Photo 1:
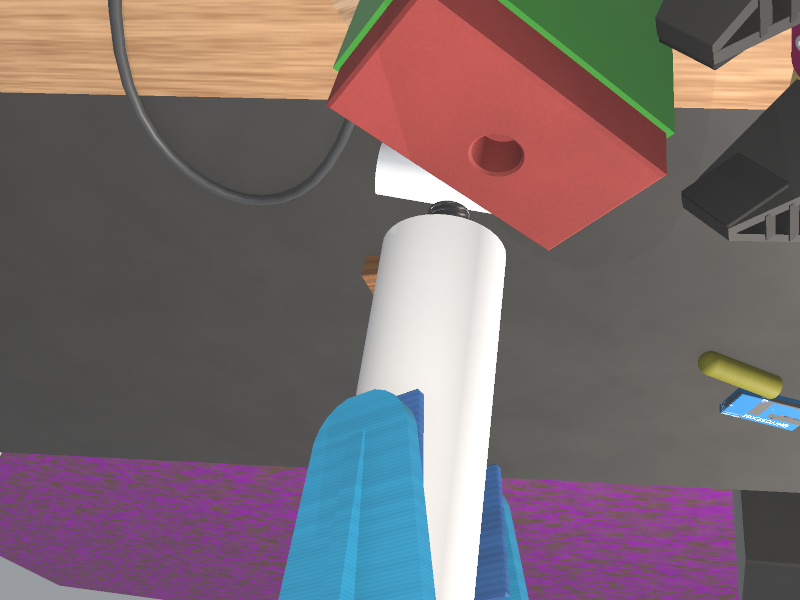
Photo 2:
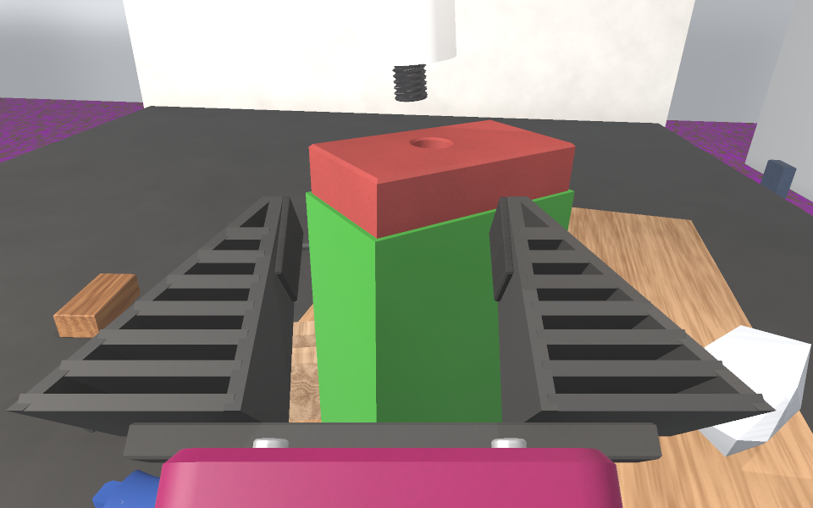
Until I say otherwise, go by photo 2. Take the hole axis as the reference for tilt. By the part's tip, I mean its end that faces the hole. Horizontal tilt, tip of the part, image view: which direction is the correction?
Left
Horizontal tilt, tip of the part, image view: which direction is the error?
Right
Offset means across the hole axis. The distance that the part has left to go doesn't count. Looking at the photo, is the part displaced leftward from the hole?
Yes
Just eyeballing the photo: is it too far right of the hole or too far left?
It's too far left.
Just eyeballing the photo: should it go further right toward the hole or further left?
It should go further right.
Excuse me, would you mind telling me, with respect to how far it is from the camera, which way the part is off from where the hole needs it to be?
Too far from the camera
